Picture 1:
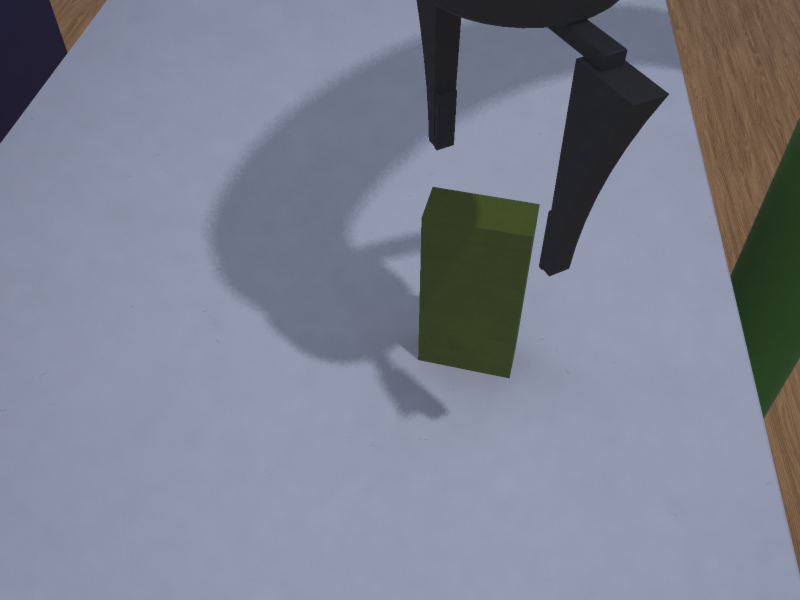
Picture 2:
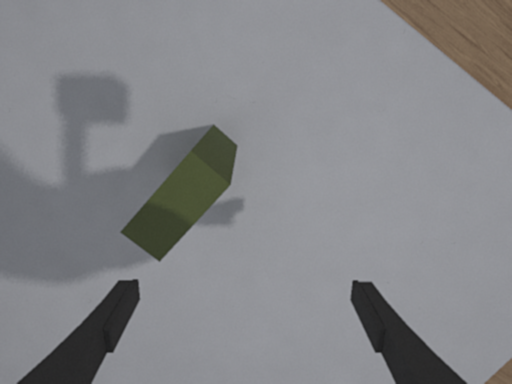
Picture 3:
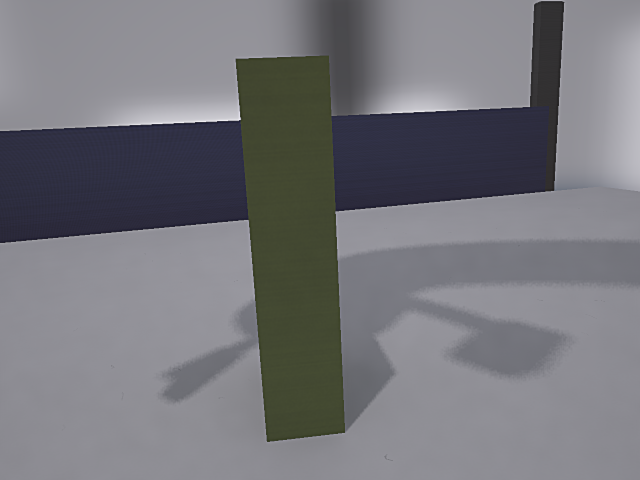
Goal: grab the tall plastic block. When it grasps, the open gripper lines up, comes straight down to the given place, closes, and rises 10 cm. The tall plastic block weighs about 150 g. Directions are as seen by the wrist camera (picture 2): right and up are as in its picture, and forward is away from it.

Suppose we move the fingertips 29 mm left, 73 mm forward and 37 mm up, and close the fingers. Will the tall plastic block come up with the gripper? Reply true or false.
true

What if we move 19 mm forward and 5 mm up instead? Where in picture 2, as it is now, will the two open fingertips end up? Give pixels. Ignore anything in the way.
(153, 266) and (339, 267)

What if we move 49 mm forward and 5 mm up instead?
(169, 255) and (326, 256)

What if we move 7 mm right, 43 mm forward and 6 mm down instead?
(179, 277) and (341, 278)

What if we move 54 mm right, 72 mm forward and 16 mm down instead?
(267, 282) and (406, 283)

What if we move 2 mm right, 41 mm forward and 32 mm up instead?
(170, 204) and (333, 206)

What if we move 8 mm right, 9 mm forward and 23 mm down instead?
(165, 335) and (363, 336)

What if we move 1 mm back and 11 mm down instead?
(139, 315) and (351, 316)
